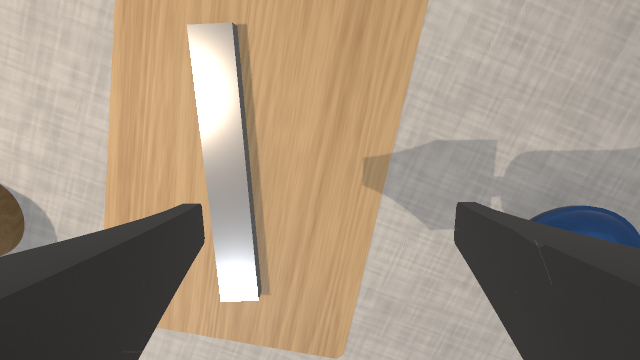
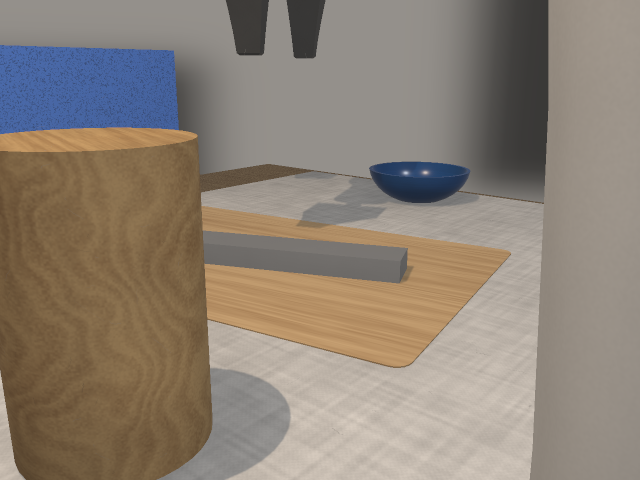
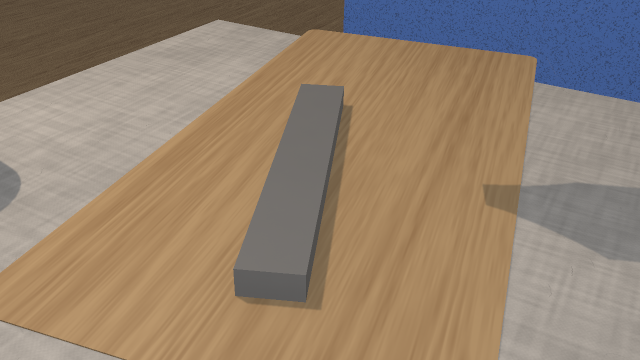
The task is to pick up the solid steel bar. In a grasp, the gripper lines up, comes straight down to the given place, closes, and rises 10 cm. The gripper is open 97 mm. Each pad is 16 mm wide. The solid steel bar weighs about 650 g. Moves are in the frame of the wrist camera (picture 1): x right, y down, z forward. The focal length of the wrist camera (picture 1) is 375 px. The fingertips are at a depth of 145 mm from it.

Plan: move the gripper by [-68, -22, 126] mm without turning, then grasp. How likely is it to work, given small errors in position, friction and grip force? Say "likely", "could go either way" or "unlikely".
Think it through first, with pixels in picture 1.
Open fingertips: [163, 172] and [297, 171]
Their height above the table: 8 mm
Way in: clear.
The fingers overlap it by 6 mm from their tips.
Width at the pads: 29 mm
Once gripped, the pads press on it head-on.
Weight: about 650 g
Center of mass: [228, 172], 1 mm horizontally from the middle of where it's gripped
The pads can hold that.
Answer: likely
